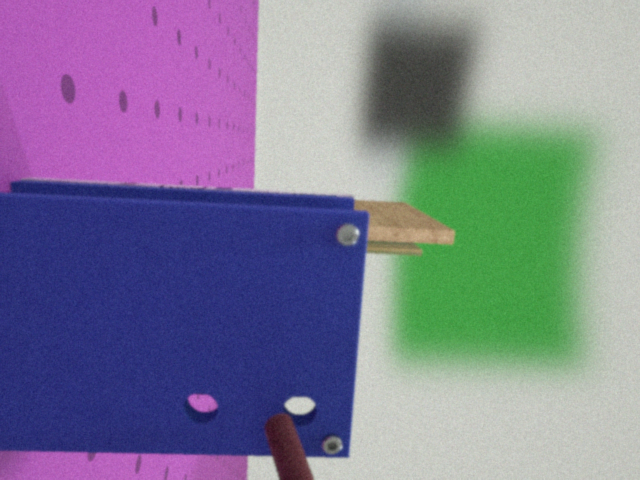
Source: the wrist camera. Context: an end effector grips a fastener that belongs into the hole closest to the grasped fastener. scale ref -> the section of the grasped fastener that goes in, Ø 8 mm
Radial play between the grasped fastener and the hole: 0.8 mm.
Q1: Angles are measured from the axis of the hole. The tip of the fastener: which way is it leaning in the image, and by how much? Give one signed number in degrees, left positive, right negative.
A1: 18°
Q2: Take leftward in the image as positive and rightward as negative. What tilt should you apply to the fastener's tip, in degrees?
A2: -18°
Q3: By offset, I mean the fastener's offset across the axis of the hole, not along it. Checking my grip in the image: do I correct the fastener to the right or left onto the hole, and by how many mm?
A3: Right, 5.9 mm
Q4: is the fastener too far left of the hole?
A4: yes
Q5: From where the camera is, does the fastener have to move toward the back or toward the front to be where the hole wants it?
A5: front
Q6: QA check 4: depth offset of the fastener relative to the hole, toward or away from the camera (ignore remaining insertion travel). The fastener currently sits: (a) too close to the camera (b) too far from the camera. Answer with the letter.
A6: b
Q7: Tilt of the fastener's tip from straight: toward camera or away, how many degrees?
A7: Toward, 11°
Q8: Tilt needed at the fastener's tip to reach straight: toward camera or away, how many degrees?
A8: Away, 11°
